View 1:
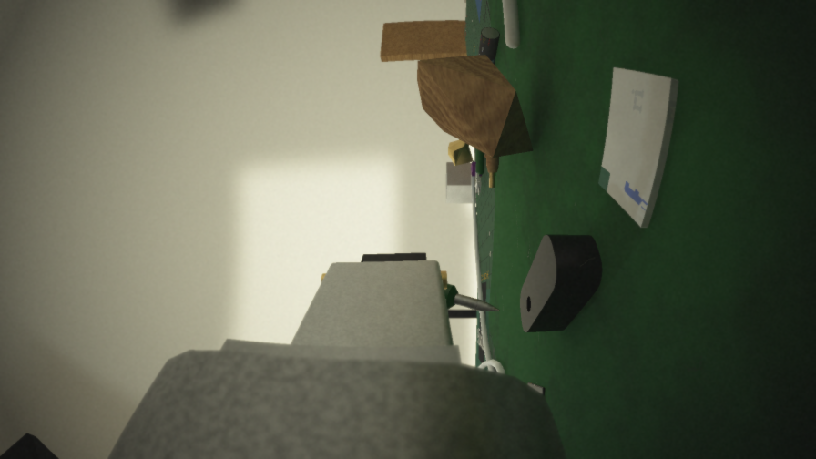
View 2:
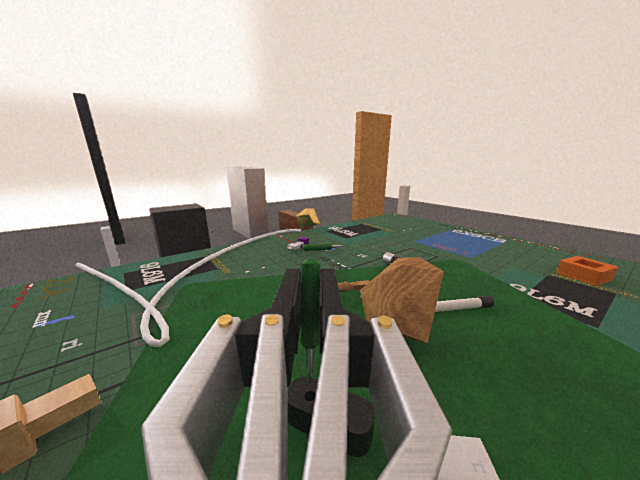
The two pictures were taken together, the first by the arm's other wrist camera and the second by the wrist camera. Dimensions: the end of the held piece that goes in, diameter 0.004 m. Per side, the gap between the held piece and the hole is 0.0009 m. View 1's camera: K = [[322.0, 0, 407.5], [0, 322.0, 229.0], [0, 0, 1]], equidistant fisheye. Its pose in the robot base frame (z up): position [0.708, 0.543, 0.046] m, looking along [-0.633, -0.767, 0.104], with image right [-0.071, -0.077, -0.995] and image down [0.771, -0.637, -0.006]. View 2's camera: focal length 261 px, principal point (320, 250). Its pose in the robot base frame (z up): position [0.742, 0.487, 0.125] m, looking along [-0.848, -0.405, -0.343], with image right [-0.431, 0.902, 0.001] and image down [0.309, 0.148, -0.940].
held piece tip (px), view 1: (499, 310)
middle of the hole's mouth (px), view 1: (528, 304)
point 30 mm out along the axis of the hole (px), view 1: (444, 304)
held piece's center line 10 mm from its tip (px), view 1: (472, 303)
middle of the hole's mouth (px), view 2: (310, 395)
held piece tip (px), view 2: (309, 383)
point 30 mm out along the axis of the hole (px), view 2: (309, 345)
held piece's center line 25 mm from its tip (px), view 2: (310, 328)
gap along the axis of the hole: 11.2 mm
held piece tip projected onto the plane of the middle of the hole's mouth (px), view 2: (309, 401)
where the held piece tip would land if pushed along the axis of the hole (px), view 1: (530, 309)
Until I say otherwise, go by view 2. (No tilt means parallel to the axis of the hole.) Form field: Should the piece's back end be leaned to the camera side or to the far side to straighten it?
The back end should be leaned 23° to the camera side.
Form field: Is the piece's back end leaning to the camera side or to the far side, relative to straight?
The back end leans 23° to the far side.
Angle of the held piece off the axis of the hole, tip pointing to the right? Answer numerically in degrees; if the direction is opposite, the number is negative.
-2
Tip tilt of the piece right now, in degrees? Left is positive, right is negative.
+2°
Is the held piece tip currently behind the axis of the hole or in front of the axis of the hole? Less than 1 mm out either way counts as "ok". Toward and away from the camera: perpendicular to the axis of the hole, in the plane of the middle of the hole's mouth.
in front
